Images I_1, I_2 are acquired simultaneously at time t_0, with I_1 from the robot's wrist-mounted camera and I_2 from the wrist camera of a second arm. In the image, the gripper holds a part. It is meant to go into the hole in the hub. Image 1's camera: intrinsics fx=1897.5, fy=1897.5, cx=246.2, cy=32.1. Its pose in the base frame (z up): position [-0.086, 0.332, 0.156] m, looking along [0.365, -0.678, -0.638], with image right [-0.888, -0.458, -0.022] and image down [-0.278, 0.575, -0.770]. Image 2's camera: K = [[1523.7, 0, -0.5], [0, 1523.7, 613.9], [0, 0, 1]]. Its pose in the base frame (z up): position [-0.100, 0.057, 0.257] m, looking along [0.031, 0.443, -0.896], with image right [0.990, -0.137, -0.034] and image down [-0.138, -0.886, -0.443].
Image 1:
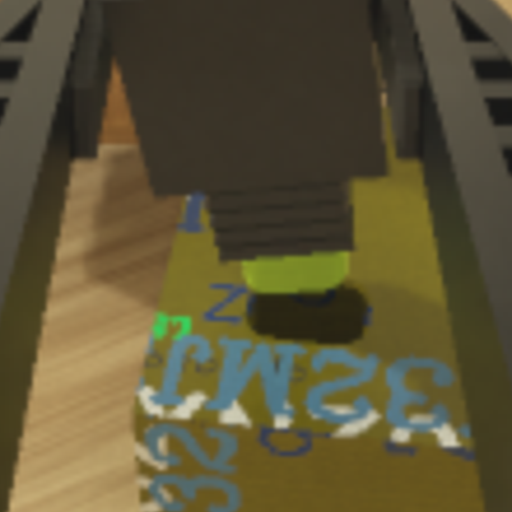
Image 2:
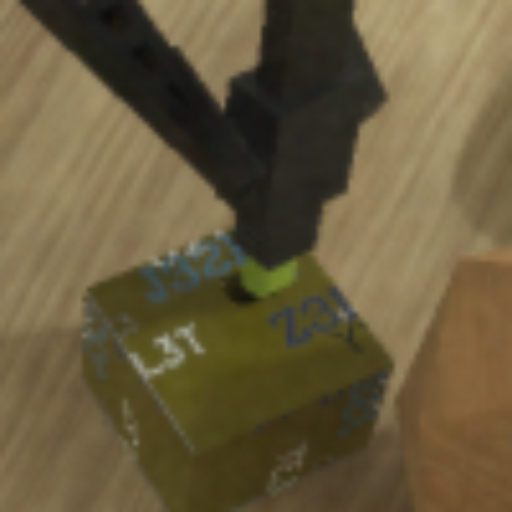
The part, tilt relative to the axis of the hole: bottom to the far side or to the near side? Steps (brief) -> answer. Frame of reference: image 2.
Bottom at [267, 281]
50 mm back along its center line: [305, 35]
If it were straight, that would be at [308, 73]
The difference has a component of 41.1 px to the far side
At about 4.74 px/mm, that's 41.1 / 4.74 = 8.7 mm
Its upper end leans asin(8.7 / 50) = 10° that way, so its bottom points to the near side
Final answer: near side

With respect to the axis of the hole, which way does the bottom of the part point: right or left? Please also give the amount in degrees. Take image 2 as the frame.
2 deg right

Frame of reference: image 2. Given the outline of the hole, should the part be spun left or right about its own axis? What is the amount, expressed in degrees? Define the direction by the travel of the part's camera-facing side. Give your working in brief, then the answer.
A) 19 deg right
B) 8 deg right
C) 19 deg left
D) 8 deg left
Across its bottom, its midline runs from [257, 273] to [277, 290]
Matched to the hole, that would run from [259, 272] to [276, 290]
So it's rolled about 8° right
Final answer: D

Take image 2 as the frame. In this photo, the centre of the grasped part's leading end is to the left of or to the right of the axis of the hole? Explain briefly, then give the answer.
Bottom at [267, 281], hole at [252, 283]
Gap along the axis ≈ 2.5 mm
Pushed straight in, it lands at [266, 290]
Its miss has a component of 15.0 px right
Scale that way ≈ 5.47 px/mm
Offset = 15.0 / 5.47 = 2.7 mm
Final answer: right

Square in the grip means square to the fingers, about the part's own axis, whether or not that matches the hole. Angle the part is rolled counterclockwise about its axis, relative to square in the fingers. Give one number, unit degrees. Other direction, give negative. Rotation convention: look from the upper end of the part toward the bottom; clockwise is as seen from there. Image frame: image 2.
0
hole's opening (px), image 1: [308, 308]
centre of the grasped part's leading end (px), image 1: [296, 265]
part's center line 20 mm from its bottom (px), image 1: [269, 123]
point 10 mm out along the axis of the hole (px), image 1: [308, 229]
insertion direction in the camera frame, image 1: [0.02, 0.77, 0.64]
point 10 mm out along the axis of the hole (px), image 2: [258, 247]
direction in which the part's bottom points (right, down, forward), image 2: [0.02, 0.59, 0.80]
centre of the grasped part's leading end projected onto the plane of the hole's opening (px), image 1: [296, 285]

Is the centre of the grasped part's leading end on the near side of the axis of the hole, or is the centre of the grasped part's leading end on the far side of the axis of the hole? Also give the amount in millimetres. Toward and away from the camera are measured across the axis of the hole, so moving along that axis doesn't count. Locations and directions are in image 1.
2.8 mm to the far side

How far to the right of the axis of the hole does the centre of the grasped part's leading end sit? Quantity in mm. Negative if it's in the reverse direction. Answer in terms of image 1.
-1.1

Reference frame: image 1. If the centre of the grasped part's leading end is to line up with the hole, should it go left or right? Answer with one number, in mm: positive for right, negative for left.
+1.1
